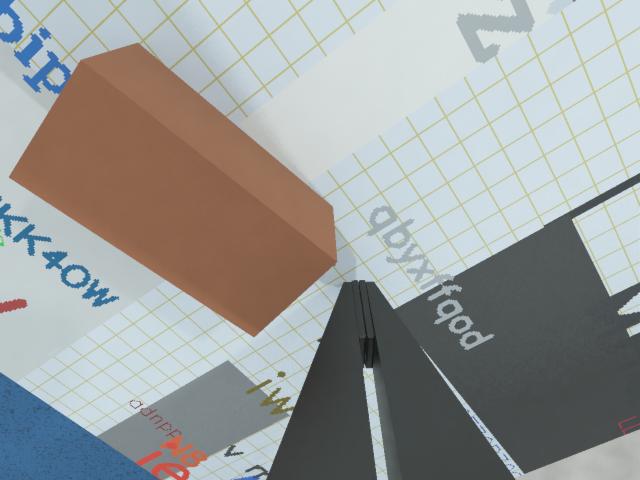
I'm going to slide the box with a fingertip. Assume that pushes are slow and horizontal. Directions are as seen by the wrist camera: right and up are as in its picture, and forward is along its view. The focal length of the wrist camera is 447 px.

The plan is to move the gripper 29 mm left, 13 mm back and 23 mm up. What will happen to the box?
It slides along with almost no turn.

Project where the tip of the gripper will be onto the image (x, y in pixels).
(259, 220)
